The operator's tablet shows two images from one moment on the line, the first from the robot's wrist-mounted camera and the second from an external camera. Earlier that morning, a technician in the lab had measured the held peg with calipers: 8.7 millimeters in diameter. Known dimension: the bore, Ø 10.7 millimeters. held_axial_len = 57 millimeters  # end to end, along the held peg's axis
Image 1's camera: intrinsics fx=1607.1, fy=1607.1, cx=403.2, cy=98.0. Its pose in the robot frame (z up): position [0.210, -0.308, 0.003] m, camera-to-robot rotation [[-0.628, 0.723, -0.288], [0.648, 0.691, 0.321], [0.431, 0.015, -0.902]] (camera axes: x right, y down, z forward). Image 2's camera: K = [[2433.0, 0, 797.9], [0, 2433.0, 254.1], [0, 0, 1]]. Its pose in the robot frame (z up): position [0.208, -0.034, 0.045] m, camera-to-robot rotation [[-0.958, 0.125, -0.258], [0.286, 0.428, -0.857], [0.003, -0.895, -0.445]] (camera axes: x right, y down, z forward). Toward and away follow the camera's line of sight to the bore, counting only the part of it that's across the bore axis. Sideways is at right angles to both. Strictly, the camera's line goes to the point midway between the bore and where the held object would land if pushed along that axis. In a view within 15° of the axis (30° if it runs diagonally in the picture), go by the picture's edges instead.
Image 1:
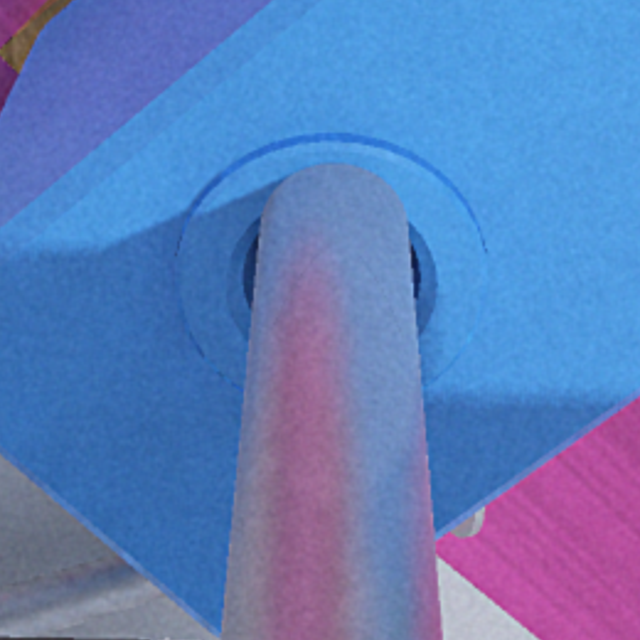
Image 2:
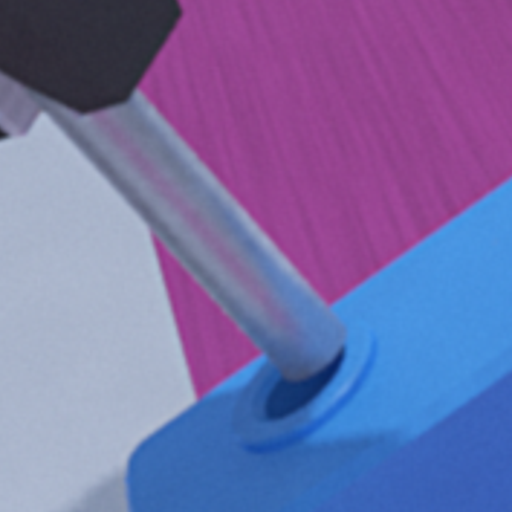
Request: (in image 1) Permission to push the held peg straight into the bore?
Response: Not yet. Shift the held peg 3.9 mm further from the camera. Then push it straight in.
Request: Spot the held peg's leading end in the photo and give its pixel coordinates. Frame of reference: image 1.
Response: (334, 229)
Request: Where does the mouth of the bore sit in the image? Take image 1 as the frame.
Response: (331, 287)
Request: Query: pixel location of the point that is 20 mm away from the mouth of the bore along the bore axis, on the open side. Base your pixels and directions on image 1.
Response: (330, 495)
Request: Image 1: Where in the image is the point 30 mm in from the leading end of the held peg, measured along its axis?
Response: (332, 569)
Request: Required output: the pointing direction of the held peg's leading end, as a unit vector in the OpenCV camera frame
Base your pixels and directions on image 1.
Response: [-0.04, -0.39, 0.92]
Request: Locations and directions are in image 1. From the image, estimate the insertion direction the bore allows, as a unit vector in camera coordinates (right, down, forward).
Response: [-0.04, -0.39, 0.92]
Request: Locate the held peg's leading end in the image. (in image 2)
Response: (314, 351)
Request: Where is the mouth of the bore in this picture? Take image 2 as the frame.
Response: (298, 378)
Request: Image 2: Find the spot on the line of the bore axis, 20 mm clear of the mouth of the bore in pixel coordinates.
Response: (183, 251)
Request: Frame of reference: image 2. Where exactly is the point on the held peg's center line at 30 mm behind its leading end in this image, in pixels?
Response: (140, 156)
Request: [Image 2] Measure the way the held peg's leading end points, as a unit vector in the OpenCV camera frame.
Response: [0.50, 0.70, 0.51]
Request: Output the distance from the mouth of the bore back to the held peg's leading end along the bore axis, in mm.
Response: 0.1 mm
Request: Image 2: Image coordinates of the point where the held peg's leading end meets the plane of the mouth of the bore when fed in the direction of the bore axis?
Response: (315, 352)
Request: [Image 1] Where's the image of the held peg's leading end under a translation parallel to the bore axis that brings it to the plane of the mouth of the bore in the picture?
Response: (334, 228)
